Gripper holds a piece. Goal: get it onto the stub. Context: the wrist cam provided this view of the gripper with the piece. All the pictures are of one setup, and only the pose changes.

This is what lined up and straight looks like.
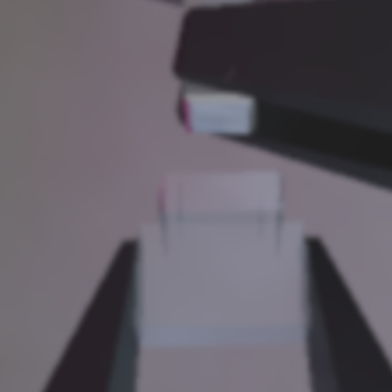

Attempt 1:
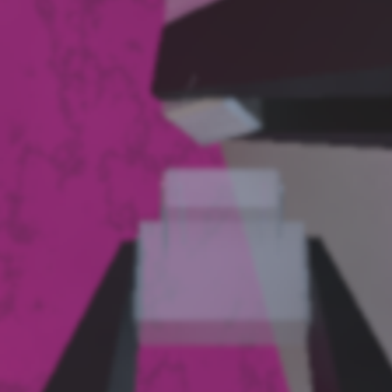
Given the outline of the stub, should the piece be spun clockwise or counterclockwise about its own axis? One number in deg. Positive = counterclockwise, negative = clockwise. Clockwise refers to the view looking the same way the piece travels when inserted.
31
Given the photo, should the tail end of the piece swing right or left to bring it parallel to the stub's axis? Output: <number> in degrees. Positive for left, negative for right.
-1
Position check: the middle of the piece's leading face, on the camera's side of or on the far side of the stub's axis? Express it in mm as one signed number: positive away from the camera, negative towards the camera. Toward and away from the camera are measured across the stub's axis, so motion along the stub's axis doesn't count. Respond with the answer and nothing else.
4.4
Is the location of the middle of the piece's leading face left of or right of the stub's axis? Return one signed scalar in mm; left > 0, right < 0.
-1.8
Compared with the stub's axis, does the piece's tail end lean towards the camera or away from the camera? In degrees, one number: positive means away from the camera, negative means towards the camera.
-4
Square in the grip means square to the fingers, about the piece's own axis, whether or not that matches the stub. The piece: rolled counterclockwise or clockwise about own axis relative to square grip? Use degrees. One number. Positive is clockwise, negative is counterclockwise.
0
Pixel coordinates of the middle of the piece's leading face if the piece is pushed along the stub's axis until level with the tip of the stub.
(221, 135)
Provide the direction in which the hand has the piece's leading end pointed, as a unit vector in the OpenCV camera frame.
[0.00, -0.83, 0.56]
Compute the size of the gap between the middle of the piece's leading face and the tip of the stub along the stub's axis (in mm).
16.0

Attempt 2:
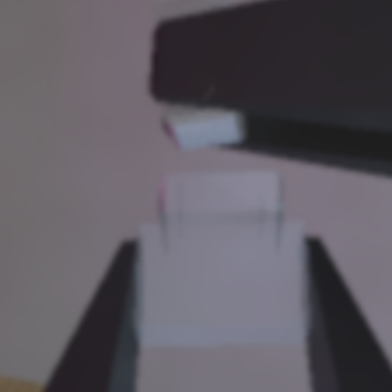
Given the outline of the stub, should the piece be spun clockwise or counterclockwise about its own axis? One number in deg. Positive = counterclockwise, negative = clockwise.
6
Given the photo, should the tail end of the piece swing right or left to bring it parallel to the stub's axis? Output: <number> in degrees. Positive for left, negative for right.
-6
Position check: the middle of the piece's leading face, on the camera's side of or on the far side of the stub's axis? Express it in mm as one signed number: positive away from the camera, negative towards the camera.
4.5
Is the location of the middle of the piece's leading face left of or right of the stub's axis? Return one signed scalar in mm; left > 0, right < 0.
-1.4
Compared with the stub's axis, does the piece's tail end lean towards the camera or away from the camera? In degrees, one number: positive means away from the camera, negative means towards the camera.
-6
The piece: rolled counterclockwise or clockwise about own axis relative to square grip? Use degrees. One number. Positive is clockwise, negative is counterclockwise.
0
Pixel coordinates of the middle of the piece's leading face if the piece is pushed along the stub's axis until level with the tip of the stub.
(214, 141)
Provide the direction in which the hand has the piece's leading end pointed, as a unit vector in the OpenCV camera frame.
[-0.01, -0.87, 0.49]
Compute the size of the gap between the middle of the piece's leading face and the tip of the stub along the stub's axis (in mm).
13.5

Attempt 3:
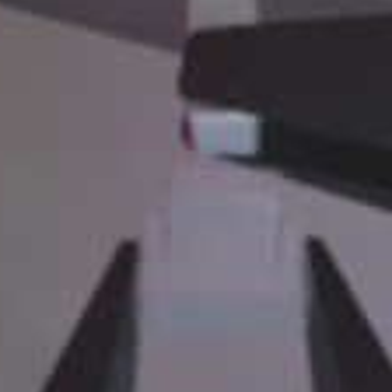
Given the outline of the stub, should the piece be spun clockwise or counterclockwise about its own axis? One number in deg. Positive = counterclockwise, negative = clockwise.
2
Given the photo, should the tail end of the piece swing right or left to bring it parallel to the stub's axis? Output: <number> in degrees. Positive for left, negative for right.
-1
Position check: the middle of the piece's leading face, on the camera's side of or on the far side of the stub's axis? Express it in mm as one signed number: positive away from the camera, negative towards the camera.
5.1
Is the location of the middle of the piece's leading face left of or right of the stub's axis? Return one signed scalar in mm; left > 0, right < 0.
0.4
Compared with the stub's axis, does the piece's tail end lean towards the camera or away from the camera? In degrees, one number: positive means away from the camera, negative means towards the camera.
-17
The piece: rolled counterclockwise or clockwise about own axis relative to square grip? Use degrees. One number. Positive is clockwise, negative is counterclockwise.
2
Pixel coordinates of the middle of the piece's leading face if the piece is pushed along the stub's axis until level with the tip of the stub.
(222, 151)
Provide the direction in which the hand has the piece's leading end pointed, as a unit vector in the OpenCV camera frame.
[0.01, -0.63, 0.77]
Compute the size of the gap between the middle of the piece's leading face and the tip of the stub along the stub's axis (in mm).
15.3

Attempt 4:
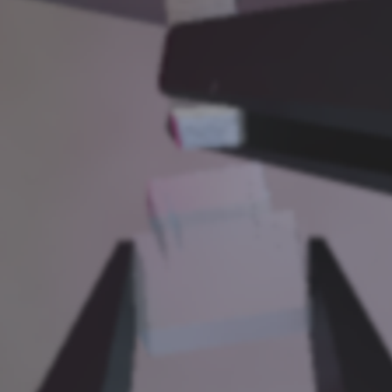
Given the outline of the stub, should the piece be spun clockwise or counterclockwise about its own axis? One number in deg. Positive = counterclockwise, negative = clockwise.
-3
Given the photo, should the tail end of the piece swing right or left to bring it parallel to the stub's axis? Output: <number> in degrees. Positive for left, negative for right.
3
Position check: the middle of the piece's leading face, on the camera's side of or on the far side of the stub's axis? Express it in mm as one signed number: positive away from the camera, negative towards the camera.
0.1
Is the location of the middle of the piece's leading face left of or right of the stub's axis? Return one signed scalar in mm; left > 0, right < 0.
0.0
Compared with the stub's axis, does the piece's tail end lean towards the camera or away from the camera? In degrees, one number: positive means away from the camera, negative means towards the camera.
-3
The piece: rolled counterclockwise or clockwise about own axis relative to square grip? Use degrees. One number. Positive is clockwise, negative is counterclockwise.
-7
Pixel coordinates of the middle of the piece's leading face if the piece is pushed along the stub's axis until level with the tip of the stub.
(208, 132)
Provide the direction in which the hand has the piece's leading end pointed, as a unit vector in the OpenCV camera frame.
[-0.11, -0.82, 0.56]
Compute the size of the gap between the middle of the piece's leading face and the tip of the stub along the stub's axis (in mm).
17.5

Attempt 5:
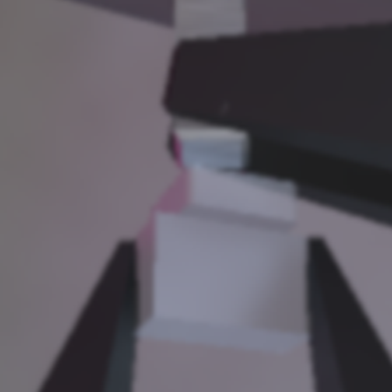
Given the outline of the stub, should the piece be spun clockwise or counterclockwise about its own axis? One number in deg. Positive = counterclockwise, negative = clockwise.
23
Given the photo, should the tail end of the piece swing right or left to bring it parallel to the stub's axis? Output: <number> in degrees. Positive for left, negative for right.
-1
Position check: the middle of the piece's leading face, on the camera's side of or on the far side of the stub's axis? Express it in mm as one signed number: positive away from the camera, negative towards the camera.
2.1
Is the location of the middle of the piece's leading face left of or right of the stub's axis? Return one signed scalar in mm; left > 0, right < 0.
-1.8
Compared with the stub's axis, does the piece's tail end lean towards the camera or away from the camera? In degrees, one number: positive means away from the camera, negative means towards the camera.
1
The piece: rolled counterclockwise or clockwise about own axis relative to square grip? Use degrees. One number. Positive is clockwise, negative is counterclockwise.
23
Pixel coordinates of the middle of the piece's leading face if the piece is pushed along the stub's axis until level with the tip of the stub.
(220, 158)
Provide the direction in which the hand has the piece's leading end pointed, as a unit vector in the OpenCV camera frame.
[-0.01, -0.87, 0.49]
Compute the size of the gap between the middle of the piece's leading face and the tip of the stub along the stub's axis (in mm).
9.7

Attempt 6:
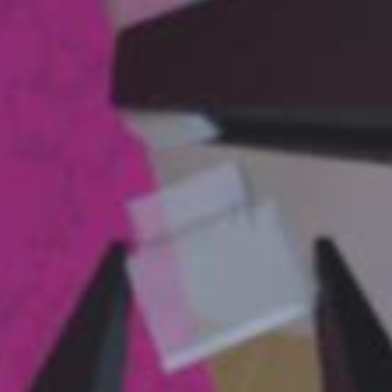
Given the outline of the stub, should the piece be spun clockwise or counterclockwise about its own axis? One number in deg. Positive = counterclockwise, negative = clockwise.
24
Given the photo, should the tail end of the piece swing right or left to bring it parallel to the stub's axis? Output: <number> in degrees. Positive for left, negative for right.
19
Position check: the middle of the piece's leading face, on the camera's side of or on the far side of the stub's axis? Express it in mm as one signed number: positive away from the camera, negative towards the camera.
-0.4
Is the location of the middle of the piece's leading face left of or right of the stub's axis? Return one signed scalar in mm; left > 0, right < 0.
-1.8
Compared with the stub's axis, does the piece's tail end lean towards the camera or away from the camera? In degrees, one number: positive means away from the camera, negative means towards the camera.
-3
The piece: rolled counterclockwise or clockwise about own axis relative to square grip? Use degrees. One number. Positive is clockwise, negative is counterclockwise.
0
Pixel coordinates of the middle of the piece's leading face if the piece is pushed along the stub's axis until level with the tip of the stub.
(181, 133)
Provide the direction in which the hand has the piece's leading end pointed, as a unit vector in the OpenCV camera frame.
[-0.39, -0.84, 0.38]
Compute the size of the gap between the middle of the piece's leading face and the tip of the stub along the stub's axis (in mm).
15.8

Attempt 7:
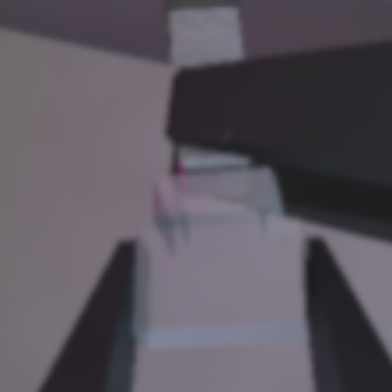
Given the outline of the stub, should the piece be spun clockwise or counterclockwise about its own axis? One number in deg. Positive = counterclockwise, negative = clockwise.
-9
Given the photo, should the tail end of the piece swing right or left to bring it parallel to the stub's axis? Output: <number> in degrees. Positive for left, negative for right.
-4
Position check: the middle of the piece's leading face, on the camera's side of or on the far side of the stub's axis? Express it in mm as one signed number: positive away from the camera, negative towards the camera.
0.4
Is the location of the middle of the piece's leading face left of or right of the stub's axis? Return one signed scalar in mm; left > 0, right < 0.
-0.5
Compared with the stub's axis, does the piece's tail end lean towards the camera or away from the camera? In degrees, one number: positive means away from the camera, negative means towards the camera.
3
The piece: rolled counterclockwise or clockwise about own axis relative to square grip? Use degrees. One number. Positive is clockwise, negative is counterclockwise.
-9
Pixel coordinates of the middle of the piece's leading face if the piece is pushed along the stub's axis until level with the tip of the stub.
(219, 182)
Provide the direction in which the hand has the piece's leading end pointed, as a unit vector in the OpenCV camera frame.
[-0.01, -0.87, 0.49]
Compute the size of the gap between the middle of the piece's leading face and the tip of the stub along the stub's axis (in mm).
4.0
